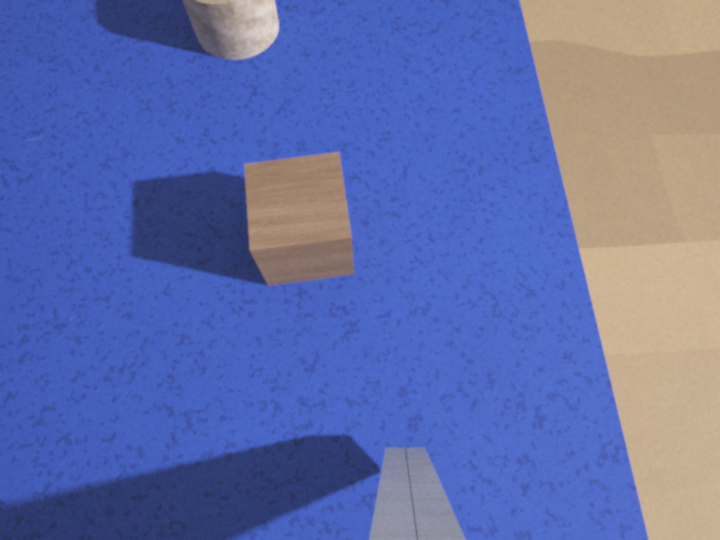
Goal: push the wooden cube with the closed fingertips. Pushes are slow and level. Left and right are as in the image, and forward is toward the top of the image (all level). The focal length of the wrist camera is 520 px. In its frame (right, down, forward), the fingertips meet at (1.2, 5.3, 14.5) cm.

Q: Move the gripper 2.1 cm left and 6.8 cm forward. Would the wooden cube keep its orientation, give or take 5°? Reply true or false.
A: false
